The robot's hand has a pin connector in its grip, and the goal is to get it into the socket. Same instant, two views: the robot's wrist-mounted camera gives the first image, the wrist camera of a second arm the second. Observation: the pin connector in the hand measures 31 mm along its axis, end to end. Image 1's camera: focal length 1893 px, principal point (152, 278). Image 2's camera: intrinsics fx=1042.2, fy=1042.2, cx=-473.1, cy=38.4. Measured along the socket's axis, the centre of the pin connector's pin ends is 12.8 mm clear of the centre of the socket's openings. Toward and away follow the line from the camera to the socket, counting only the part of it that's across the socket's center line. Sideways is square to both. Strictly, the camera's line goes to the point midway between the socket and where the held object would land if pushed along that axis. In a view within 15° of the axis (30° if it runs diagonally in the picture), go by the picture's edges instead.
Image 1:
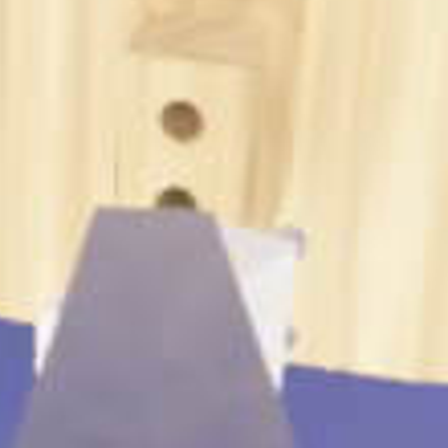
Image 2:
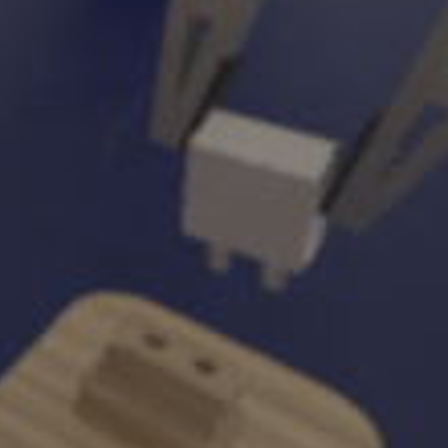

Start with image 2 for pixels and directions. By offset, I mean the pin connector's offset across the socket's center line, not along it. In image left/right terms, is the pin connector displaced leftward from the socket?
No
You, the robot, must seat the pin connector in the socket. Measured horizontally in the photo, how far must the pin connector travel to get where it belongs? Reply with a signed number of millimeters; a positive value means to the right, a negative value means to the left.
-4.7 mm
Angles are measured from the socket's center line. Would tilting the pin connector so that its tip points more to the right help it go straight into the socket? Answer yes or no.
no
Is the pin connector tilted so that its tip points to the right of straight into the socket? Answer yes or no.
yes
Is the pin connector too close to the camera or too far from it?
Too far
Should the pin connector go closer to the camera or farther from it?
Closer
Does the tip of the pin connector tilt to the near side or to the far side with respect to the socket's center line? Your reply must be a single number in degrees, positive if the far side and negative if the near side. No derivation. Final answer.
16
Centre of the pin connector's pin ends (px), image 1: (284, 289)
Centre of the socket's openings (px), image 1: (177, 166)
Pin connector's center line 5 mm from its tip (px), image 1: (257, 310)
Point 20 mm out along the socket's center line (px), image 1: (124, 277)
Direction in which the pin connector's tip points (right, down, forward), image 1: [0.47, -0.32, 0.82]
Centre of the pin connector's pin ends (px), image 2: (245, 272)
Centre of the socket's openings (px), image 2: (179, 352)
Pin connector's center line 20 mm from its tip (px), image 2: (256, 190)
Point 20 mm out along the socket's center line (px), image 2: (213, 261)
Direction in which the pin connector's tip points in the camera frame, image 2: [0.30, 0.78, 0.55]
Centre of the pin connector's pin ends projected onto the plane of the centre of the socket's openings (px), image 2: (223, 329)
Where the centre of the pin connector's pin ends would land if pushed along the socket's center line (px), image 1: (307, 217)
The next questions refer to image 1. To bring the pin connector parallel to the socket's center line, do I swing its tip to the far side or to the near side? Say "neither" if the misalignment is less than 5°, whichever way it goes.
neither
